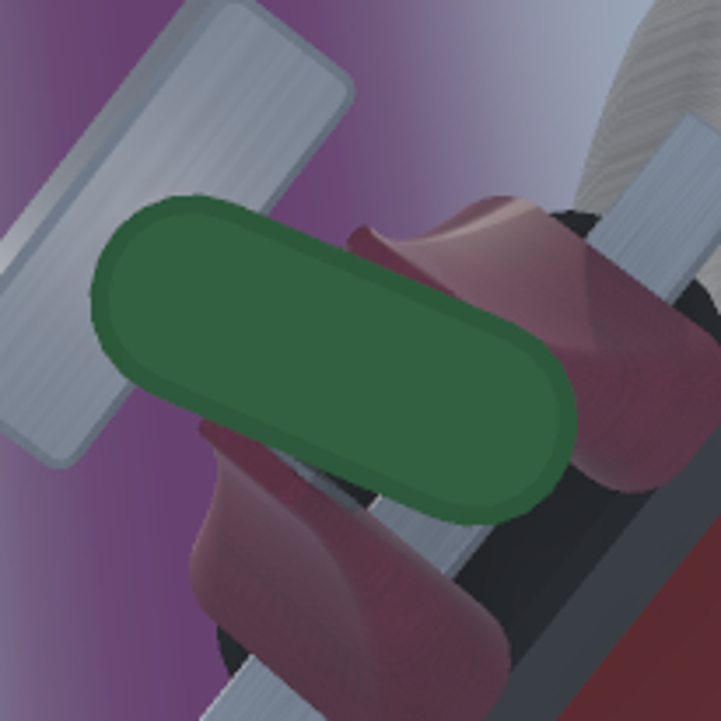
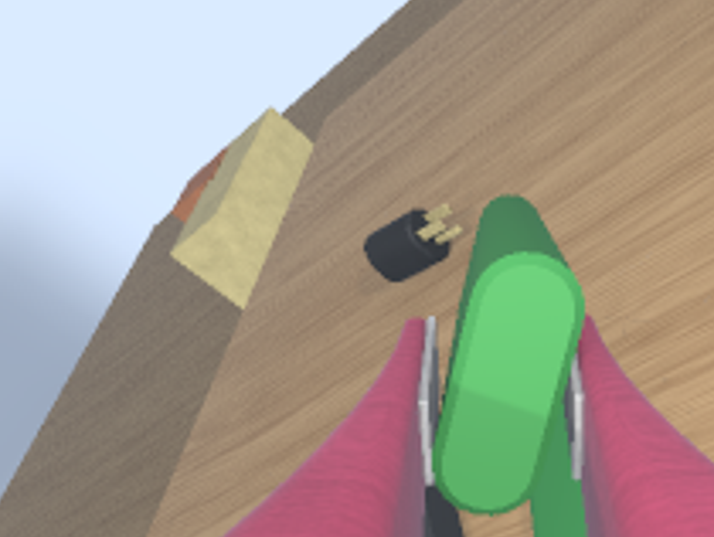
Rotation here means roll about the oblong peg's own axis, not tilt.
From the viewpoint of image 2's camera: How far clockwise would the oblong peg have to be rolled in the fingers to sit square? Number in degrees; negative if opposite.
-16

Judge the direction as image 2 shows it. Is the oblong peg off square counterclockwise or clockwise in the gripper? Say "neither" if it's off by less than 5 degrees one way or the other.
Clockwise

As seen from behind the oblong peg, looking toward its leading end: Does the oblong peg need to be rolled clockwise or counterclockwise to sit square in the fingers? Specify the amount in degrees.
Counterclockwise, 16 degrees
